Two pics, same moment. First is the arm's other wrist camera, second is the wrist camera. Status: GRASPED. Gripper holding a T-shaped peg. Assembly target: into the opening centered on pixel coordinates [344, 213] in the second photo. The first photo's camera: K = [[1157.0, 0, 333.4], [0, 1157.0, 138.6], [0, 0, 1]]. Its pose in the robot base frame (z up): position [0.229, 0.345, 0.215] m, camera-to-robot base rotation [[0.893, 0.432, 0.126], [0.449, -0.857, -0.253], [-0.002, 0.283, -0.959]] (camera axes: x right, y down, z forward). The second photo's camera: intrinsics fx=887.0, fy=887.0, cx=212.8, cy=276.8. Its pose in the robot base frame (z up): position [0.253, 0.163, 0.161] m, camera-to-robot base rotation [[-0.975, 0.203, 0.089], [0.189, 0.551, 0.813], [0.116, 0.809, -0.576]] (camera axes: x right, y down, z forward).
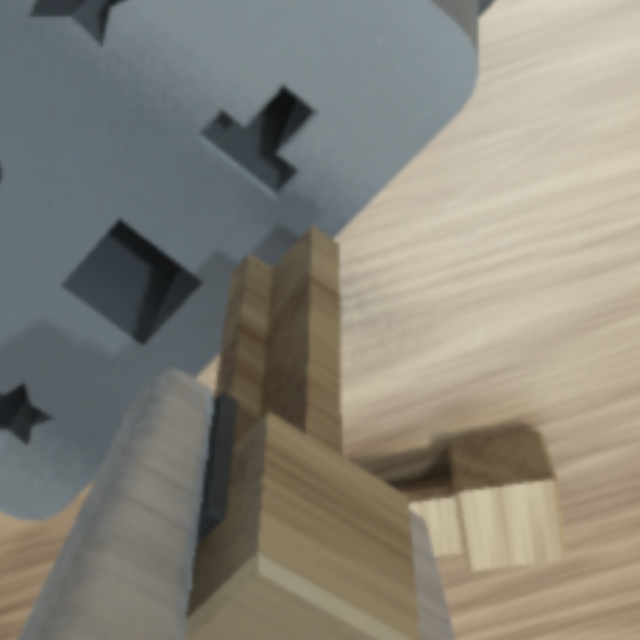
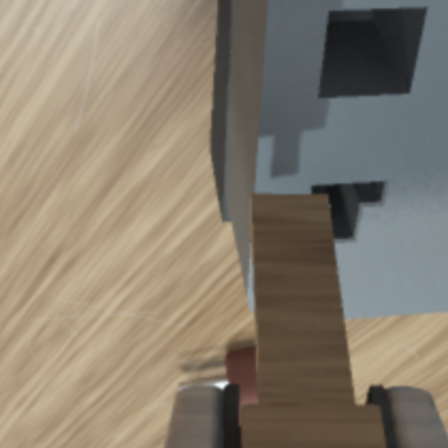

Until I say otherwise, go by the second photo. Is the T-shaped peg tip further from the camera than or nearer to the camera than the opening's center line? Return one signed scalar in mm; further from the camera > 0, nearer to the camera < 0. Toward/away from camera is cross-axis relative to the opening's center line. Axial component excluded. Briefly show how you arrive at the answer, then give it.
The second photo: tip at [286, 222], opening at [344, 213]
The first photo: tip at [296, 265], opening at [268, 133]
Let g be the gap along the axis, d the offset away from the second photo's camera, and s the offset to the right in the second photo
s ≈ -10.5 mm
In the second photo it looks -2.0 mm out along the axis: 0.68 g + 0.73 d + 0.03 s = -2.0
In the first photo it looks 15.5 mm out along the axis: 0.43 g - 0.9 d + 0.01 s = 15.5
Solving: g = 10.7 mm, d = -12.2 mm
=> -12.2
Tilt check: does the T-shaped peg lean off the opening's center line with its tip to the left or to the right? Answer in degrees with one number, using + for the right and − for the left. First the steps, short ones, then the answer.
Tip at [286, 222]
30 mm back along its center line: [297, 356]
If it were straight, that would be at [322, 351]
The difference has a component of 25.0 px to the left
At about 6.6 px/mm, that's 25.0 / 6.6 = 3.8 mm
Its rear end leans asin(3.8 / 30) = 7° that way, so its tip points to the right
=> +7
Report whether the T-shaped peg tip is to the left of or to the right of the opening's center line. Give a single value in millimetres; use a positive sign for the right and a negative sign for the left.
-10.5
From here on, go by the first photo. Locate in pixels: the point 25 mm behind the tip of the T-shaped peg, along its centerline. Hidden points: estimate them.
[291, 380]
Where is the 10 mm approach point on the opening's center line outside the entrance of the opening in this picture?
[255, 163]
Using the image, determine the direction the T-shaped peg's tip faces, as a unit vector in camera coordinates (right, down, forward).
[0.00, -0.46, 0.89]
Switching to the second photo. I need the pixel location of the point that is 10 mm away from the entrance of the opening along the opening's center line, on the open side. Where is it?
[357, 248]
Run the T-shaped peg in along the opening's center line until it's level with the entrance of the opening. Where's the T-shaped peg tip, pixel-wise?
[276, 184]
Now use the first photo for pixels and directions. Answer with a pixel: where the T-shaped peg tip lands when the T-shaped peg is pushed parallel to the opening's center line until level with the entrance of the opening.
[307, 229]
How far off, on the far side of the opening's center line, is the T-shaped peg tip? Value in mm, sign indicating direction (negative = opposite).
+12.8
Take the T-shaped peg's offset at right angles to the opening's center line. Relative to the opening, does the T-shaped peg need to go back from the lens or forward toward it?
Forward toward the lens, 12.8 mm.
